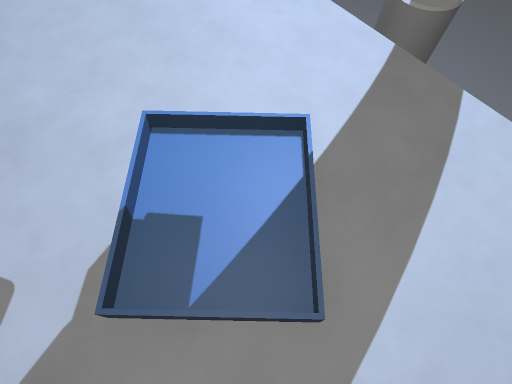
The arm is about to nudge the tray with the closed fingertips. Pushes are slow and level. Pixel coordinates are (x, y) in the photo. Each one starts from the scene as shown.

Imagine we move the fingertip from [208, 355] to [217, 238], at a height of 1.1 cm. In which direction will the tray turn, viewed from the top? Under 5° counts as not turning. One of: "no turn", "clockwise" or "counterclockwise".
no turn

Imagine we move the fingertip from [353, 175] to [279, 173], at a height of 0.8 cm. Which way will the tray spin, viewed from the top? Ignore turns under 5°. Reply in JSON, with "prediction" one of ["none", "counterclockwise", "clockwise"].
{"prediction": "counterclockwise"}

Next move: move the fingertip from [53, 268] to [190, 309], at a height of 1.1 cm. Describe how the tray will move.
It slides, and turns counterclockwise by about 25° (seen from above).

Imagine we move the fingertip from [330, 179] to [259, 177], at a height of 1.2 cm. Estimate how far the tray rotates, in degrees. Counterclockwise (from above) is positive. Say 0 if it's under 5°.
9

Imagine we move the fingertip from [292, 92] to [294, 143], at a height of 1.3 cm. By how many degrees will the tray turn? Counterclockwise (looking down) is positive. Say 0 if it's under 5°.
-9

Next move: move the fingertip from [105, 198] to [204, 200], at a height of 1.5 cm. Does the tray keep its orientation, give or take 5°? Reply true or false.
true

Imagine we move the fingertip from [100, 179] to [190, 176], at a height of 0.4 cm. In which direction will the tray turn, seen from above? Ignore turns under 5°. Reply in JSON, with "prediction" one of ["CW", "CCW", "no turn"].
{"prediction": "CW"}

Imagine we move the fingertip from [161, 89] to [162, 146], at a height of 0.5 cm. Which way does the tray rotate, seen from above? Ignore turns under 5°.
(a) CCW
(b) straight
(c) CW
a

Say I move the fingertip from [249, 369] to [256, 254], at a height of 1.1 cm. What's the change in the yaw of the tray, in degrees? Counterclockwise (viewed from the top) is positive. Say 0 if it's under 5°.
9

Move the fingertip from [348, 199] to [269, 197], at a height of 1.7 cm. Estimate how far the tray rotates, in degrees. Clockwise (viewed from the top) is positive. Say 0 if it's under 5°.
0

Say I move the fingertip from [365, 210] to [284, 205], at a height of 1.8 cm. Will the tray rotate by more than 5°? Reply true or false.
false

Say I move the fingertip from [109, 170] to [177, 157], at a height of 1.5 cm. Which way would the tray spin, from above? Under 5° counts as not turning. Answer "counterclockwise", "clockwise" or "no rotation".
clockwise

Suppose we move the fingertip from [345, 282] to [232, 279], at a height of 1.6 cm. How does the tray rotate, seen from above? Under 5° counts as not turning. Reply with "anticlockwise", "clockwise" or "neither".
clockwise

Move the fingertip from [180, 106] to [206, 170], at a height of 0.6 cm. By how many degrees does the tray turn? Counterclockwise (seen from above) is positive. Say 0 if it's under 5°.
0
